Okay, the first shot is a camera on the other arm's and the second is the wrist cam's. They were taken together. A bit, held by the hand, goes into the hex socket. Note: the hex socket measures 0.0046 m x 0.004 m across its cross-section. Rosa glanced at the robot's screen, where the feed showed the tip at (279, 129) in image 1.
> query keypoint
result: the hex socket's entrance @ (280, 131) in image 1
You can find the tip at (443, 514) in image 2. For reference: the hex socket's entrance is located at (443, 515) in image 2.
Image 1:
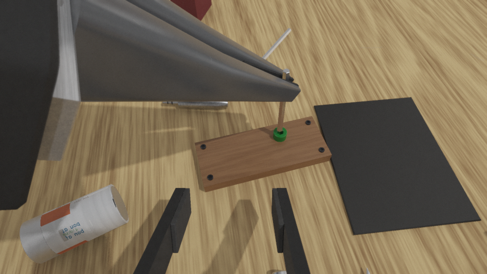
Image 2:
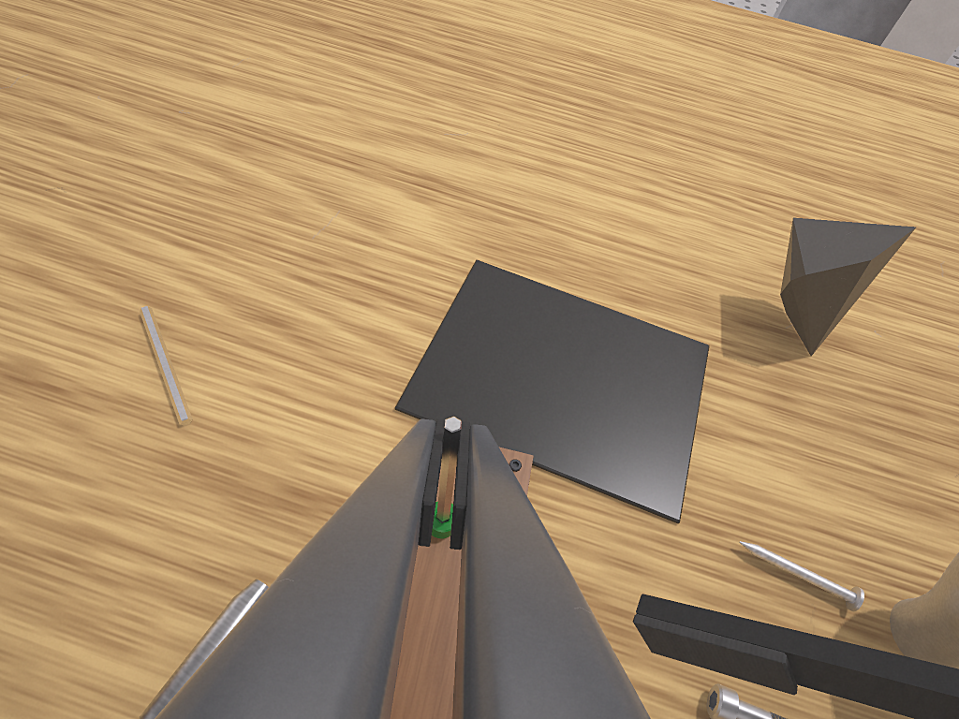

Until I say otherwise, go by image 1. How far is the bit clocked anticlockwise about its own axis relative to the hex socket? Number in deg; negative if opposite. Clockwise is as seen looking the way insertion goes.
7
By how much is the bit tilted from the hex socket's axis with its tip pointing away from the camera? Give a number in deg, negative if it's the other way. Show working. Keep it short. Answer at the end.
If it were straight, the bit would be seen about 36° from end-on
It's seen about 39° from end-on
Its tail end leans 39 - 36 = 3° further from the camera, so its tip points nearer to the camera
Answer: -3
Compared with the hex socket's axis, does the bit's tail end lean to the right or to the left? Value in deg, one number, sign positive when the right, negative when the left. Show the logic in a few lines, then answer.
Tip at (279, 129)
50 mm back along its center line: (285, 75)
If it were straight, that would be at (287, 78)
The difference has a component of 2.0 px to the left
At about 1.77 px/mm, that's 2.0 / 1.77 = 1.1 mm
Its tail end leans asin(1.1 / 50) = 1° that way, so its tip points to the right
Answer: -1
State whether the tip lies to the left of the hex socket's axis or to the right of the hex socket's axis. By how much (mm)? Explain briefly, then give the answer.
Tip at (279, 129), hex socket at (280, 131)
Gap along the axis ≈ 2.6 mm
Pushed straight in, it lands at (279, 131)
Its miss has a component of 1.0 px to the left
Scale that way ≈ 1.4 px/mm
Offset = 1.0 / 1.4 = 0.7 mm
Answer: Left, 0.7 mm
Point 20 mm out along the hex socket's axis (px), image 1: (283, 114)
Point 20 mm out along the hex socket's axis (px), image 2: (449, 488)
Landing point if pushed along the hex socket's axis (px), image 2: (442, 518)
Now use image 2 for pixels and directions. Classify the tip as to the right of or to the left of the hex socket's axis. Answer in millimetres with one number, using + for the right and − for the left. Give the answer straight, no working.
0.0
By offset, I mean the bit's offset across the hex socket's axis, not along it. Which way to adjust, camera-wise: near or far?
Far.
